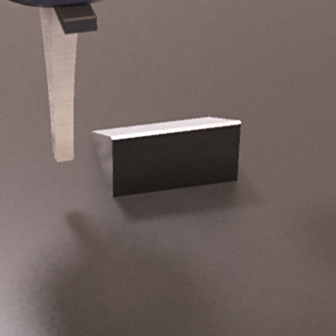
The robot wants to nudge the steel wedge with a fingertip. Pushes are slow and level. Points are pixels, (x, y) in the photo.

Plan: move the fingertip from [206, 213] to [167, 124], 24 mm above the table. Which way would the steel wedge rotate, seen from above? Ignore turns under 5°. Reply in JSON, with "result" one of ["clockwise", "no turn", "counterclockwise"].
{"result": "no turn"}
